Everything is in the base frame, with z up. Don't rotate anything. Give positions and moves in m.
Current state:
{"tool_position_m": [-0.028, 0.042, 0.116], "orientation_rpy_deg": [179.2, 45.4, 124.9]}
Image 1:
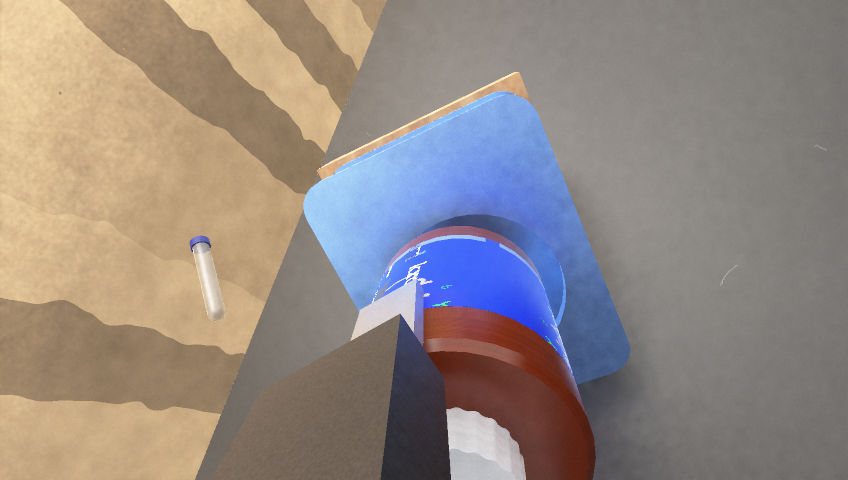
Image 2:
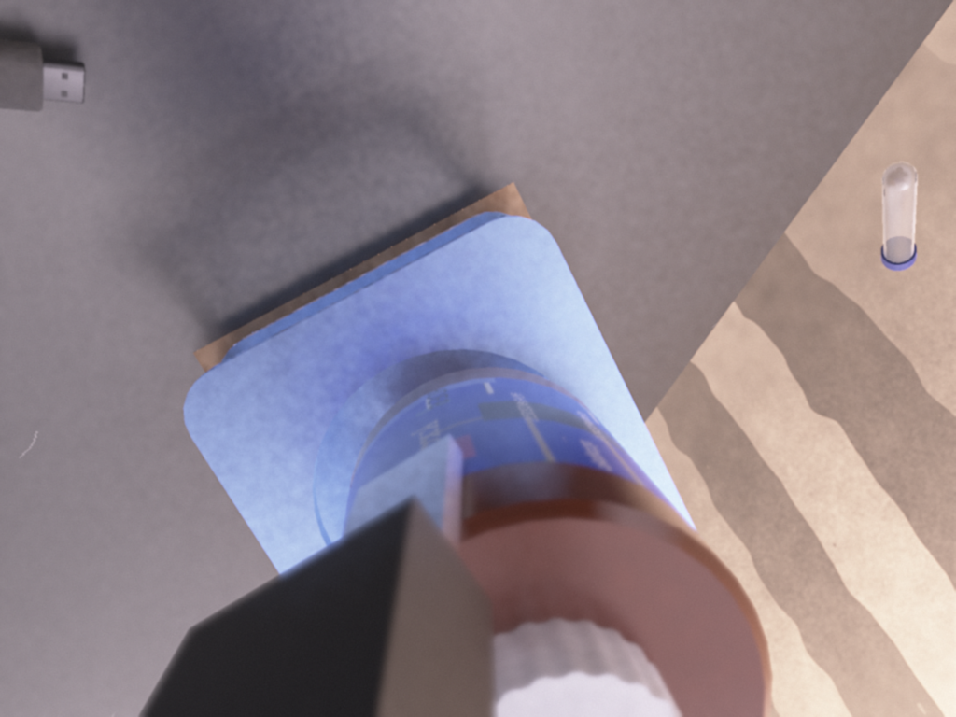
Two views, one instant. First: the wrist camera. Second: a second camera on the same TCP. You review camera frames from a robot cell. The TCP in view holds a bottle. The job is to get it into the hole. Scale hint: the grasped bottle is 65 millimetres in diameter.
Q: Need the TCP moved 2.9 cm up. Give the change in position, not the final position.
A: [0.000, 0.000, 0.029]
